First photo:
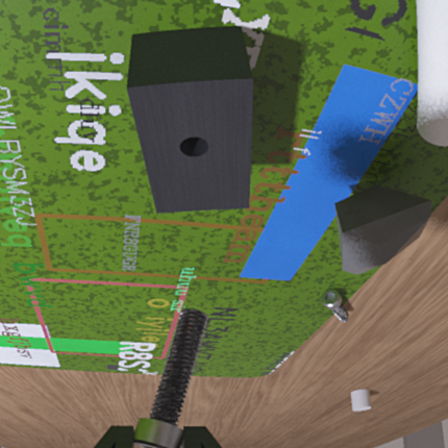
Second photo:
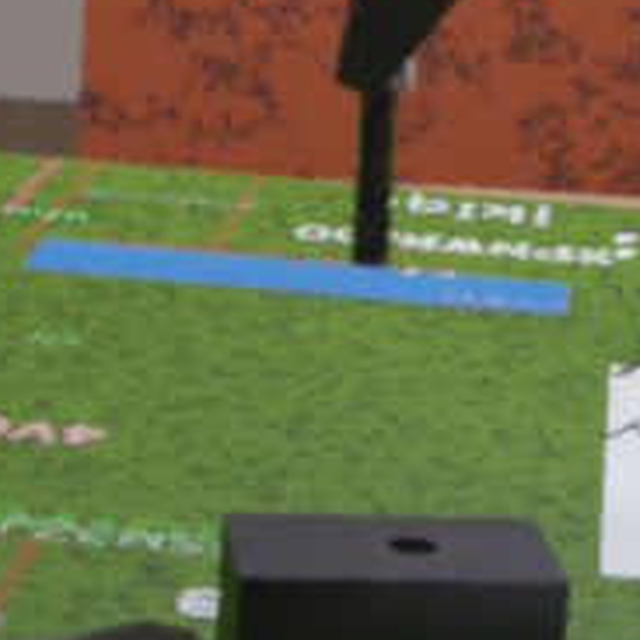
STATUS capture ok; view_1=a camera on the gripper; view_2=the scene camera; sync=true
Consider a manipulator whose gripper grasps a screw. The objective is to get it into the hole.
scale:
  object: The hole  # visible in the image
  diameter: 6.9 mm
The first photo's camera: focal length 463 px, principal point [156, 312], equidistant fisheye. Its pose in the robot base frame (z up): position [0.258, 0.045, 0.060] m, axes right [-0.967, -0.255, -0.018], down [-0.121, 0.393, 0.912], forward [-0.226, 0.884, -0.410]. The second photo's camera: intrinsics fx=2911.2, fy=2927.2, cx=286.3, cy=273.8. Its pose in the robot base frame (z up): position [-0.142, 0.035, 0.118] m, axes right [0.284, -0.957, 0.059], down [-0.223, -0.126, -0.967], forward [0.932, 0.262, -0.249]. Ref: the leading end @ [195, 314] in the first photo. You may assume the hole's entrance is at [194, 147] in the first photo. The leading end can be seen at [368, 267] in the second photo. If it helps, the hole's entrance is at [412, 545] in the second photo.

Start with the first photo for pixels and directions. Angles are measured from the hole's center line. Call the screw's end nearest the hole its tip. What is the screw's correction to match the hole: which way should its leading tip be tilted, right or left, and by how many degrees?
Left, 16 degrees
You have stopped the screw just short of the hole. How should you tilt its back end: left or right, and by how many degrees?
Right, 16°
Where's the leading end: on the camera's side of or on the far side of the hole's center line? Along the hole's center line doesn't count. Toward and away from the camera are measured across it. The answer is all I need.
far side
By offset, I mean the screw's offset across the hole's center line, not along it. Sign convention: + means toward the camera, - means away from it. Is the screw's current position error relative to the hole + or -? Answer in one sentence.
The error is -.
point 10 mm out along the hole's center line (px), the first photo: [195, 178]
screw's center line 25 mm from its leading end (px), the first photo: [160, 429]
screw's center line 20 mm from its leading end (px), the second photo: [376, 119]
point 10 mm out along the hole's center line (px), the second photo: [417, 476]
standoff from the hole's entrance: 38.9 mm
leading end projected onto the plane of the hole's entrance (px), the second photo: [350, 540]
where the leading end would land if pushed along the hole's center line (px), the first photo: [191, 171]
